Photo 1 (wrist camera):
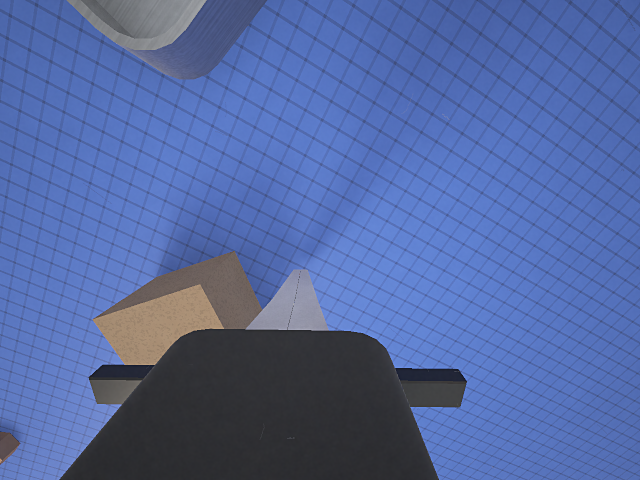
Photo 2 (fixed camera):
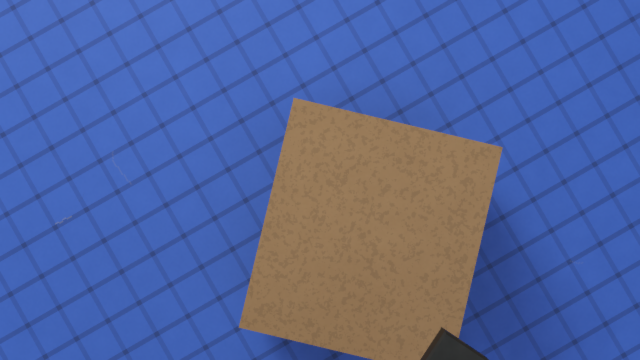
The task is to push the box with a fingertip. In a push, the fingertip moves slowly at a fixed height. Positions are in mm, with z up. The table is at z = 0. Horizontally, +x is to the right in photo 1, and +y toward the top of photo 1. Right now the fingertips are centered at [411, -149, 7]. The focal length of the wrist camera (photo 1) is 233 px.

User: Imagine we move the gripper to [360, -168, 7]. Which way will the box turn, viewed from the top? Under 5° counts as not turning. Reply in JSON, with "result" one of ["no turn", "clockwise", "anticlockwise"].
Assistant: {"result": "no turn"}
